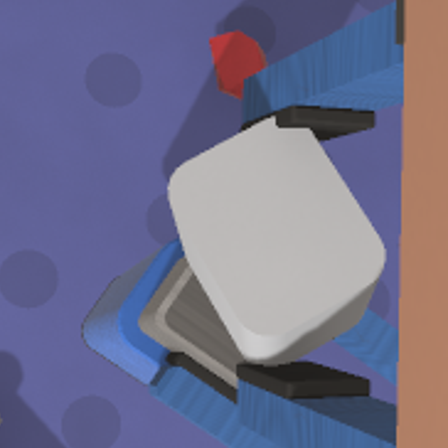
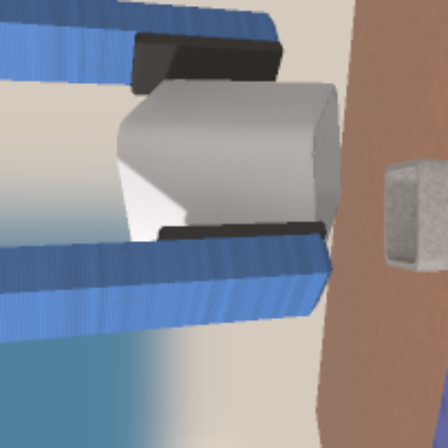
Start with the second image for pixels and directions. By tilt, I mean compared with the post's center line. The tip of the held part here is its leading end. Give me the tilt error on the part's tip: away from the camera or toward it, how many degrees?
Toward the camera, 18.2°
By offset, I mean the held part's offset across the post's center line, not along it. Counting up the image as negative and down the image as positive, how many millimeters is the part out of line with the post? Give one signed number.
-7.6 mm
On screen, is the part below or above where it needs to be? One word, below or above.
above
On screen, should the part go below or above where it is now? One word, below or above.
below
